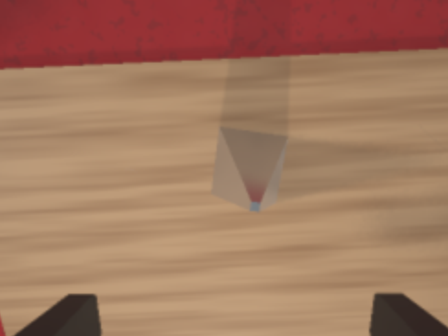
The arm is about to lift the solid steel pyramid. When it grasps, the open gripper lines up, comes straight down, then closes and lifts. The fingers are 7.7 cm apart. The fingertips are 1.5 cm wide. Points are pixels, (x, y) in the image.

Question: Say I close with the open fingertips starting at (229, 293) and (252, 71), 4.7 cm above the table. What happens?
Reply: It's held firmly, and lifts cleanly.
